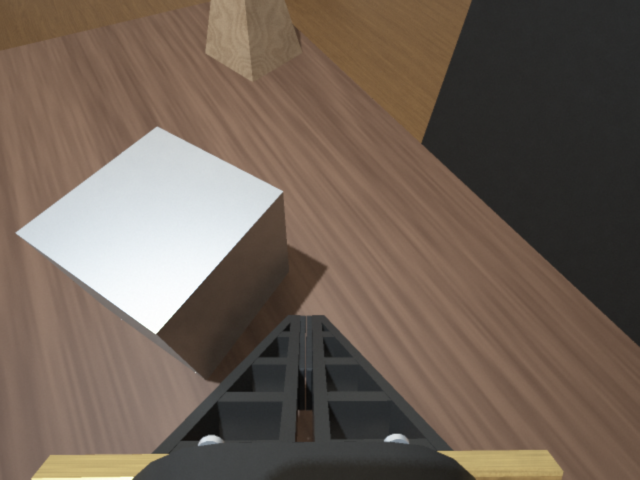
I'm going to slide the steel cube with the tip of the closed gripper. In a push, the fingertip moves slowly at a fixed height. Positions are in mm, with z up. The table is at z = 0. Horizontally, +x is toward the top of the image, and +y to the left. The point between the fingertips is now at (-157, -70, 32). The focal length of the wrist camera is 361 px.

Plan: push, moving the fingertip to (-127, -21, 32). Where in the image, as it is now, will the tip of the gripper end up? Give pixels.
(191, 259)

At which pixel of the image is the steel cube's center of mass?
(182, 256)

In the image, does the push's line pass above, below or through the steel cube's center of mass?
Through it

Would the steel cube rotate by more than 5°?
No.
